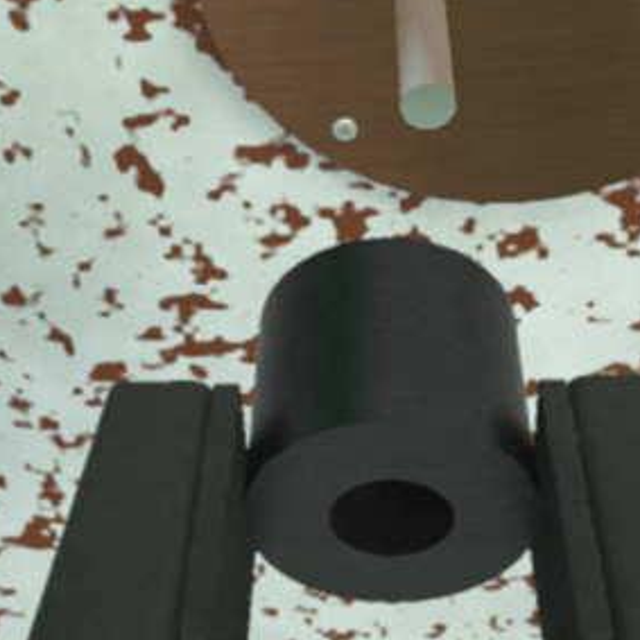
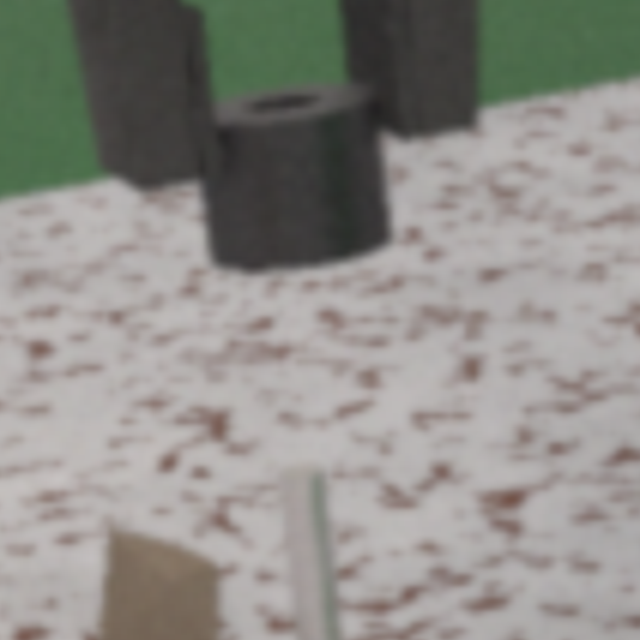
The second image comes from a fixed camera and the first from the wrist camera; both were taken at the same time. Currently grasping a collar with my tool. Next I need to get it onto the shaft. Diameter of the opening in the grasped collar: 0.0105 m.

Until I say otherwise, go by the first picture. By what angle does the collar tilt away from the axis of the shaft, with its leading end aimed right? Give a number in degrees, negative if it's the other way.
0
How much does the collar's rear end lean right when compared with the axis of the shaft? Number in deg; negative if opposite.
0
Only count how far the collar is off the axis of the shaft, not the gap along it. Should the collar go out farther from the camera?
No
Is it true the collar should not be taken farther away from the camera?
Yes
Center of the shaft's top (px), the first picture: (428, 106)
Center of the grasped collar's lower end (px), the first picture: (387, 329)
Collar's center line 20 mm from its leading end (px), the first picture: (391, 505)
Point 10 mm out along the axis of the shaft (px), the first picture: (432, 159)
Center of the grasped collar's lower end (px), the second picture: (301, 252)
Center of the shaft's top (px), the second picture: (301, 471)
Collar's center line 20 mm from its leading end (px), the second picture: (283, 112)
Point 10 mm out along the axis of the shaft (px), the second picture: (293, 402)
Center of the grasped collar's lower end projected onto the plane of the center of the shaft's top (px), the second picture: (323, 454)
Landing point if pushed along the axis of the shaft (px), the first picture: (383, 148)
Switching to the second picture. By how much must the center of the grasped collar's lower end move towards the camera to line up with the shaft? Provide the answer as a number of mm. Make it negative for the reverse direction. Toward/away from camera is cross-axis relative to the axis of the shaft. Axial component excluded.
+7
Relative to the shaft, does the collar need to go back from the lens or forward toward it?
Forward toward the lens, 7 mm.
